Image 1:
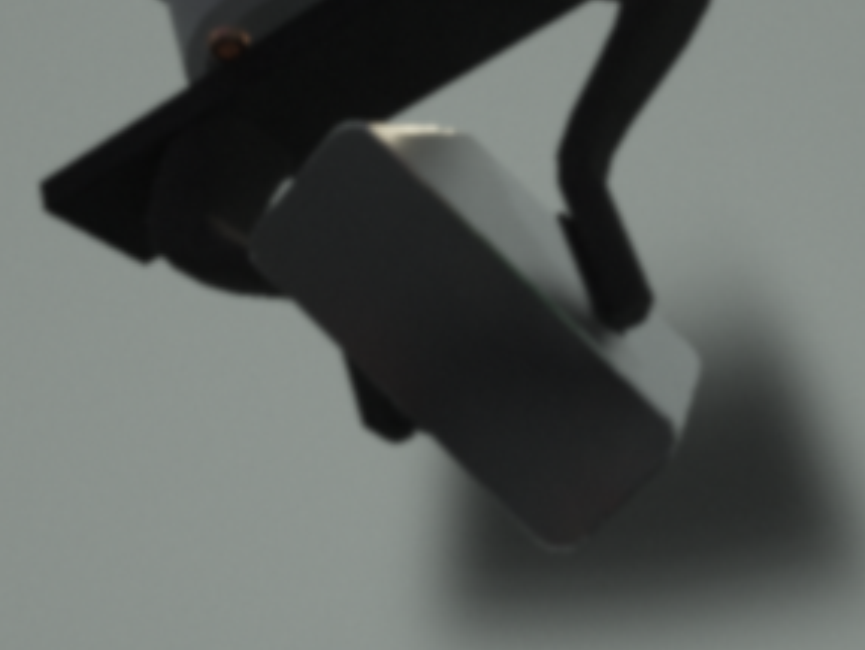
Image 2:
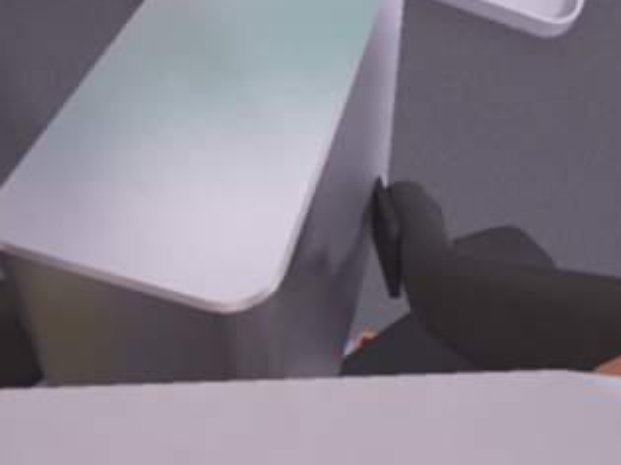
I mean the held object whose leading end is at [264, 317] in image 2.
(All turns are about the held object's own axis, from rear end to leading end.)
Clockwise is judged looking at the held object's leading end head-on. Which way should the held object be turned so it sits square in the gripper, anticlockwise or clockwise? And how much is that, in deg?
19° clockwise
